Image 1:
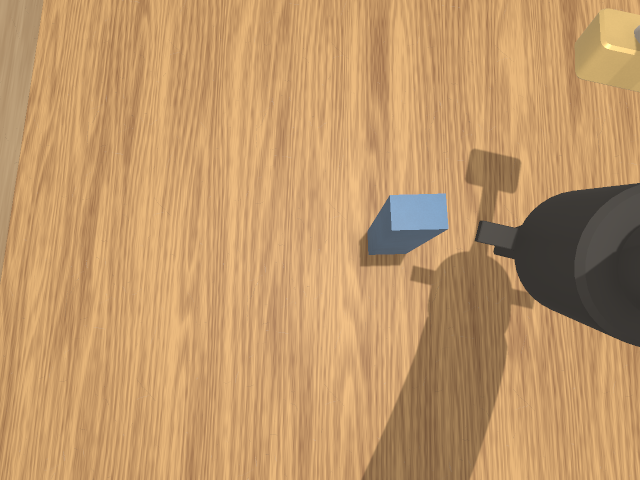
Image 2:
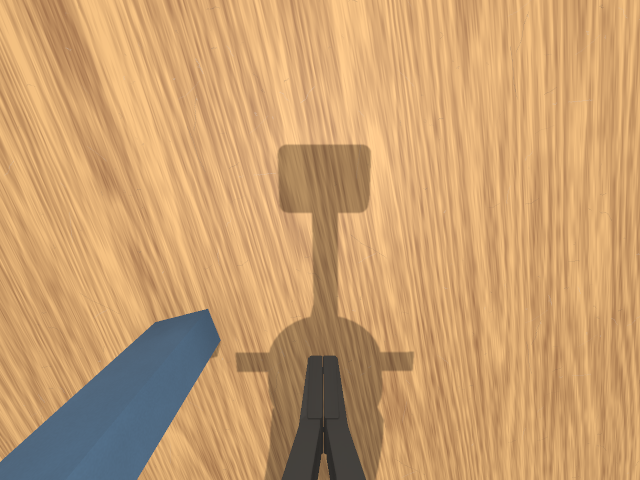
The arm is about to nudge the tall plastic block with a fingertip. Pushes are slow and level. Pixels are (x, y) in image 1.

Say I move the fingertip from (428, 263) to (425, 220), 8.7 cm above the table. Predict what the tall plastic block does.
It starts to tip over.
